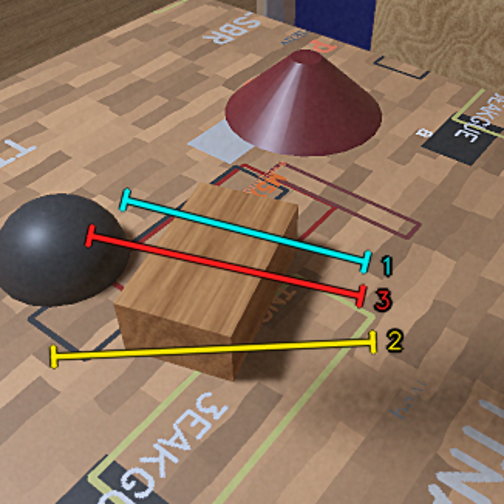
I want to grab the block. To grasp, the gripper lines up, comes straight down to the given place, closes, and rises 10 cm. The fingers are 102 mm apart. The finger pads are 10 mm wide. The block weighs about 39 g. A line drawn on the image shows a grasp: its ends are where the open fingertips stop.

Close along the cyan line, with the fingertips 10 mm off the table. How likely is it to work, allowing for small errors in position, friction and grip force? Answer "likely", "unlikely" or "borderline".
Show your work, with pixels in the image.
Open fingertips: (124, 199) and (365, 262)
Way in: clear.
The fingers overlap it by 14 mm from their tips.
Width at the pads: 40 mm
Once gripped, the pads press on it head-on.
Weight: about 39 g
Center of mass: (215, 273), 27 mm horizontally from the middle of where it's gripped
The pads can hold that.
Answer: likely
